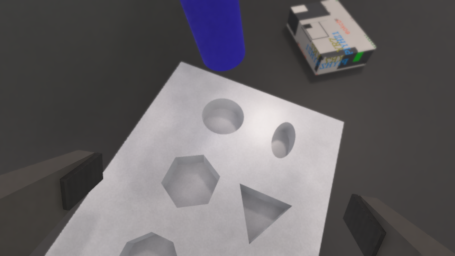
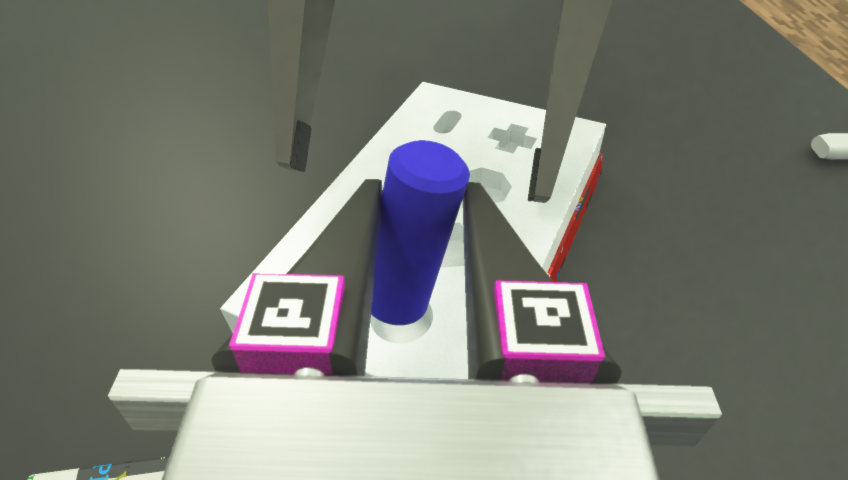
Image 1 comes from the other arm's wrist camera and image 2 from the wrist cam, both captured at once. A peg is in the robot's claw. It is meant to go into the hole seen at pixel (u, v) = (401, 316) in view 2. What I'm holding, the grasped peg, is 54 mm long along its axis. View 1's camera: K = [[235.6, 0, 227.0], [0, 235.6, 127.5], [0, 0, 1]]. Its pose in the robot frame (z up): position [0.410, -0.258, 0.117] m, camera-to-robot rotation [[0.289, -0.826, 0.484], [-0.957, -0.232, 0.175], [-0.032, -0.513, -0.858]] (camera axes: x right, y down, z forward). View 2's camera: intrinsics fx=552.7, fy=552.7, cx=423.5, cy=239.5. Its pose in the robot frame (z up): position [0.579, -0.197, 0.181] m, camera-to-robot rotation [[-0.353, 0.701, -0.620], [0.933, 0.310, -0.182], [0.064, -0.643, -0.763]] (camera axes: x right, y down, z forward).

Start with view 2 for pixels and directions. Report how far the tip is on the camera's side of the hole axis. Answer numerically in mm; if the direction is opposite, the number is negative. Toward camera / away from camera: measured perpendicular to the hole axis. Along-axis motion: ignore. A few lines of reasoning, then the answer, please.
View 2: tip at [394, 302], hole at [401, 316]
View 1: tip at [224, 56], hole at [223, 115]
Let g be the gap along the axis, d the offset away from view 2's camera, and s the offset to the right in view 2
s ≈ -1.7 mm
In view 2 it looks 4.3 mm out along the axis: 0.58 g + 0.81 d + 0.01 s = 4.3
In view 1 it looks 27.7 mm out along the axis: 0.52 g - 0.82 d - 0.24 s = 27.7
Solving: g = 28.6 mm, d = -15.1 mm
So: 15.1

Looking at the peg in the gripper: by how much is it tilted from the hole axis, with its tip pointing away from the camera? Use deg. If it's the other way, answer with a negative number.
-1

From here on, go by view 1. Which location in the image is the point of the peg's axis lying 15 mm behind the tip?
[217, 31]

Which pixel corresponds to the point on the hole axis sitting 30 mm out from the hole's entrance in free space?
[227, 79]

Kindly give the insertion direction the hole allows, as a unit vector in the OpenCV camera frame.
[-0.07, 0.47, 0.88]

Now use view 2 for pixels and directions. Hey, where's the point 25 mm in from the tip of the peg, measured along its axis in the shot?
[409, 245]

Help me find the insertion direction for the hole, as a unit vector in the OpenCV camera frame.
[0.04, 0.68, 0.73]

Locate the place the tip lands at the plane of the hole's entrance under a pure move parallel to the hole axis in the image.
[401, 352]

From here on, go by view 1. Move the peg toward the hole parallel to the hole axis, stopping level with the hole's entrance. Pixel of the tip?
[221, 93]
